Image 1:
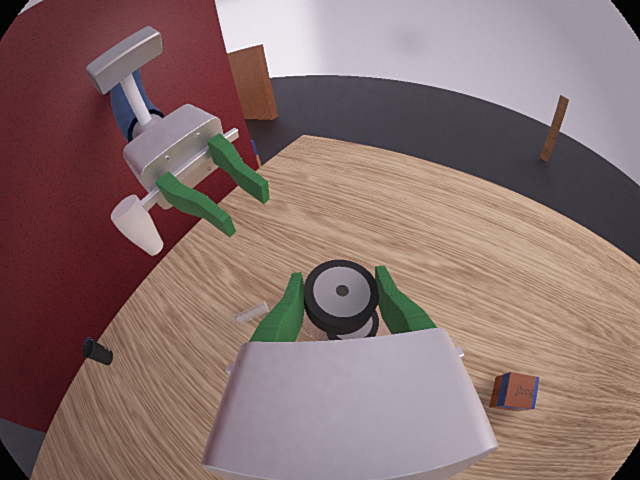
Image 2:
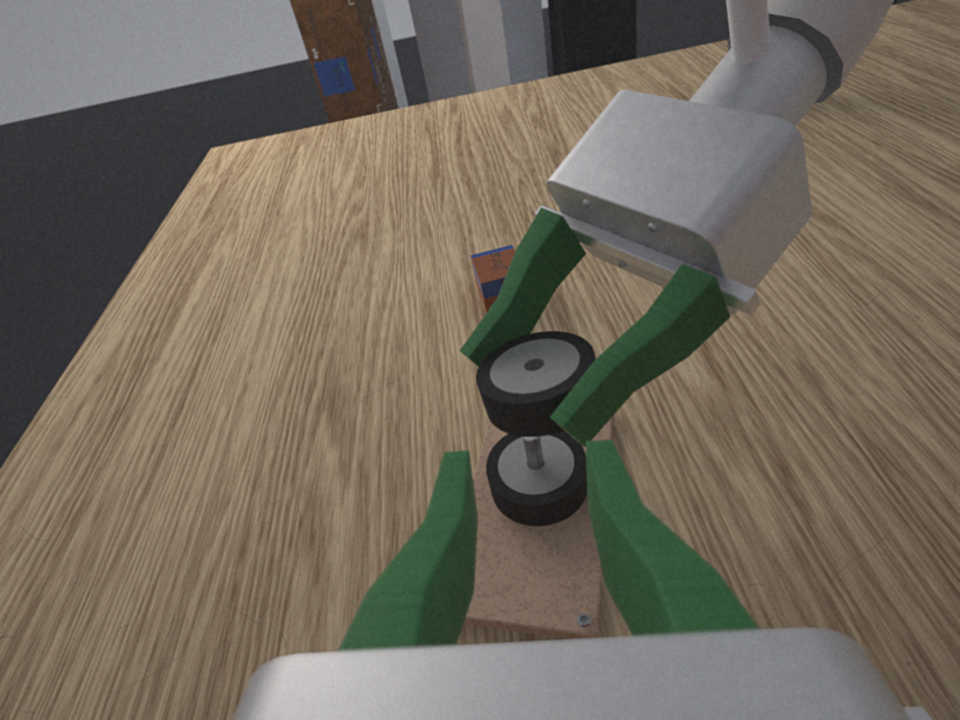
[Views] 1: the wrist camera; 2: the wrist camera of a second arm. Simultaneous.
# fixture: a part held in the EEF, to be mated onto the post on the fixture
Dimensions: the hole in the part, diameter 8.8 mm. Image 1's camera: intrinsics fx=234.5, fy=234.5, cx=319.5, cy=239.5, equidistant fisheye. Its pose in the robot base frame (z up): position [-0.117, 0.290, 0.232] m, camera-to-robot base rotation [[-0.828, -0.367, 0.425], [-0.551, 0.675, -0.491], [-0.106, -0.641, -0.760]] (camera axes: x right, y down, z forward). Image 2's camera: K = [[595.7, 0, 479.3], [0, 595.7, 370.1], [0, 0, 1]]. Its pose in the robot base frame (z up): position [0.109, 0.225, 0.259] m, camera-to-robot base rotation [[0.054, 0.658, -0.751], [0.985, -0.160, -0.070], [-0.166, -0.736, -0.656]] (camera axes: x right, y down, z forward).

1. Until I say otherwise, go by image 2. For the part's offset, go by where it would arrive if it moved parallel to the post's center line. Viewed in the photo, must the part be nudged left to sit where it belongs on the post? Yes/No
Yes
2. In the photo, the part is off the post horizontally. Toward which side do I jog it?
The left side
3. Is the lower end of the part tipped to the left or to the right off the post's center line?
right
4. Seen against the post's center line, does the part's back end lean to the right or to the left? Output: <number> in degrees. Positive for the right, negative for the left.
-6
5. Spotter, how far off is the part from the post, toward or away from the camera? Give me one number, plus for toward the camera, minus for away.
+6.9 mm
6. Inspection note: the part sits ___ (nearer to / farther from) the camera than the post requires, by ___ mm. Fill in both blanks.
Nearer to, 6.9 mm
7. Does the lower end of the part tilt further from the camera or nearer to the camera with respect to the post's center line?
nearer
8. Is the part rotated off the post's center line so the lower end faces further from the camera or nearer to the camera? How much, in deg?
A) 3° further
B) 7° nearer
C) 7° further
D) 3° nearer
B
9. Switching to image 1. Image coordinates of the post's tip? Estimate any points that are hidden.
(352, 313)
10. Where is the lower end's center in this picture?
(338, 302)
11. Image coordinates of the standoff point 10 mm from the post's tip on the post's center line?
(352, 308)
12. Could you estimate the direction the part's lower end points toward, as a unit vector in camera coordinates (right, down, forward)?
[-0.06, 0.65, 0.76]
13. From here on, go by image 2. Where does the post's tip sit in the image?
(531, 434)
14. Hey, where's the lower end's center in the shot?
(543, 398)
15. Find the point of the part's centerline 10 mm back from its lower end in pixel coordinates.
(538, 380)
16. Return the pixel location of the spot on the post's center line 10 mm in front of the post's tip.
(528, 419)
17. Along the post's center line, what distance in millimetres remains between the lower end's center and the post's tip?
29.2 mm
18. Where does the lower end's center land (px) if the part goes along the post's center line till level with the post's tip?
(549, 442)
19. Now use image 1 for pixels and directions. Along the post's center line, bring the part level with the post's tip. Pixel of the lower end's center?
(340, 316)
